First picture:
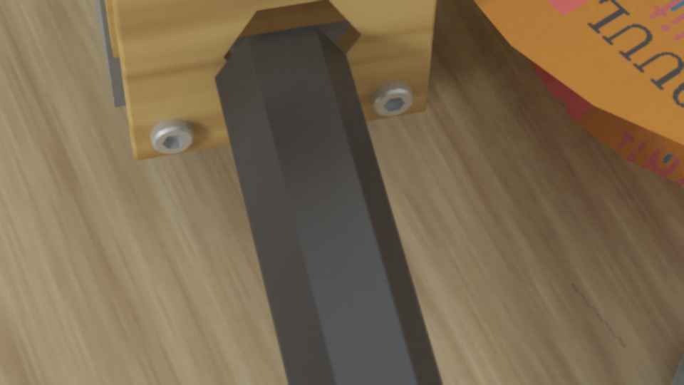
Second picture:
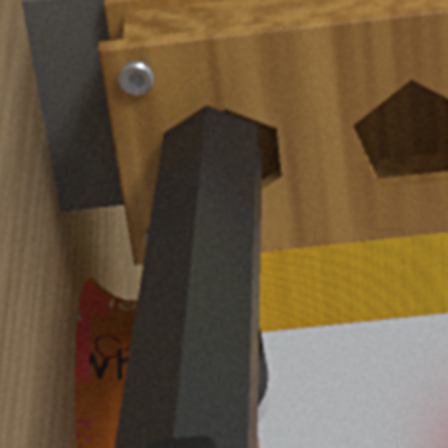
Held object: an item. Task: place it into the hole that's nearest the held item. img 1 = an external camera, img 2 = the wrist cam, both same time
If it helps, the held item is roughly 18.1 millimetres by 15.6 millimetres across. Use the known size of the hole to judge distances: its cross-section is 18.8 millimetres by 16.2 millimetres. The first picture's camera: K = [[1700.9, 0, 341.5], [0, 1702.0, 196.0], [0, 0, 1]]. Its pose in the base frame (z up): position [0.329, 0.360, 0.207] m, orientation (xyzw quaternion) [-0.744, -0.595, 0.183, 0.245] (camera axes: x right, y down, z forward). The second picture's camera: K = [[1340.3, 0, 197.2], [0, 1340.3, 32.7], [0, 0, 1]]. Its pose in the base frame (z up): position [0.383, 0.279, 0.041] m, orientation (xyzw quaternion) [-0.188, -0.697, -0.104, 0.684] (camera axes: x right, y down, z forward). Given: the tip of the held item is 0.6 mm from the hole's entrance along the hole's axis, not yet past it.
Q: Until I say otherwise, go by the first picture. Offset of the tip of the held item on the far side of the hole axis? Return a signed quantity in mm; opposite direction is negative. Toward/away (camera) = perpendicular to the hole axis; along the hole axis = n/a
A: 3

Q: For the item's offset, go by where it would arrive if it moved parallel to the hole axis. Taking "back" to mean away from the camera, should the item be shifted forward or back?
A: forward
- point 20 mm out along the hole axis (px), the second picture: (235, 220)
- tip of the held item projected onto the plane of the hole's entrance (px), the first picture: (279, 62)
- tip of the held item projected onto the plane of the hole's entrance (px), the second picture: (213, 150)
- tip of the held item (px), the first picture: (280, 66)

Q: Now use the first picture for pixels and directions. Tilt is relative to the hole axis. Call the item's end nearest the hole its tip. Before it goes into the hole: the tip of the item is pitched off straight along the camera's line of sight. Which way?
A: Toward the lens
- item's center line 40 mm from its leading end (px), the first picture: (350, 325)
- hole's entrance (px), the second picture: (231, 157)

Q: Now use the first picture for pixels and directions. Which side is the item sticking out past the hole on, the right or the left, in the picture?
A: left

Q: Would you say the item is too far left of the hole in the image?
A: Yes

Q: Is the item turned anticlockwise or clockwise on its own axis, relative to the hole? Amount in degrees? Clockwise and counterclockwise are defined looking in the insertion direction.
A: 0 deg
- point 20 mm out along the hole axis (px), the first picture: (325, 164)
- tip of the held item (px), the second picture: (213, 152)
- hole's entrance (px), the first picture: (292, 46)
